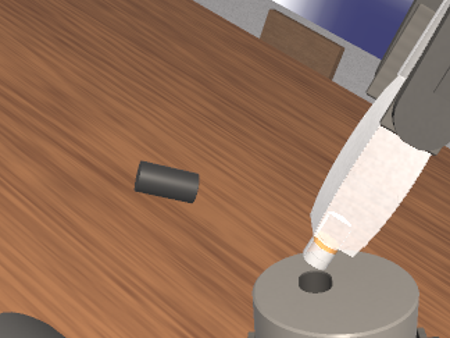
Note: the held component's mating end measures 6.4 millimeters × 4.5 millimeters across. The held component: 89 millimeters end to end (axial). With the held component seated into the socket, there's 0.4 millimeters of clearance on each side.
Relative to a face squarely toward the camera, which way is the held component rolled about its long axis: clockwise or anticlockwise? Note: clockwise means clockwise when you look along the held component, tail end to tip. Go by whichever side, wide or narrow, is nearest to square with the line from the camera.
Anticlockwise
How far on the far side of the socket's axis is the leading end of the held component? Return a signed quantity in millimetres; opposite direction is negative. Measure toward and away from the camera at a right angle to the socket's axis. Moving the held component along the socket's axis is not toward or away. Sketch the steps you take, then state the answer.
Tip at x=314, y=260, socket at x=315, y=281
Gap along the axis ≈ 3.0 mm
Pushed straight in, it lands at x=314, y=275
Its miss has a component of 5.9 px further from the camera
Scale that way ≈ 2.93 px/mm
Offset = 5.9 / 2.93 = 2.0 mm
Final answer: +2.0
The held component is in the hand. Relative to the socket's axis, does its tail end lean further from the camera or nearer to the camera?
Further
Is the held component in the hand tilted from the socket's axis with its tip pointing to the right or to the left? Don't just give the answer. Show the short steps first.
Tip at x=314, y=260
20 mm back along its center line: x=377, y=163
If it were straight, that would be at x=312, y=150
The difference has a component of 65.6 px to the right
At about 6.2 px/mm, that's 65.6 / 6.2 = 10.6 mm
Its tail end leans asin(10.6 / 20) = 32° that way, so its tip points to the left
Final answer: Left
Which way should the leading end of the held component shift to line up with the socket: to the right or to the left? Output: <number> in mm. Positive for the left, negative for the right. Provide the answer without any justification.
-0.2
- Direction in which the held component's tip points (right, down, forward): [-0.51, 0.80, 0.31]
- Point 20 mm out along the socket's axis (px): x=314, y=172
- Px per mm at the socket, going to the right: 5.8
